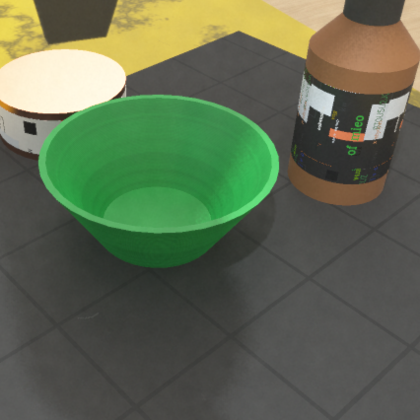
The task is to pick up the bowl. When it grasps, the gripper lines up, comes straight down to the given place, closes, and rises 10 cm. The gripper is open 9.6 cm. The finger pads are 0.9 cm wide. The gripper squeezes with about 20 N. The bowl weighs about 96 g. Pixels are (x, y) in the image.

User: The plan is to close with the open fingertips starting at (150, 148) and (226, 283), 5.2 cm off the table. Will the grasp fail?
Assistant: Yes.
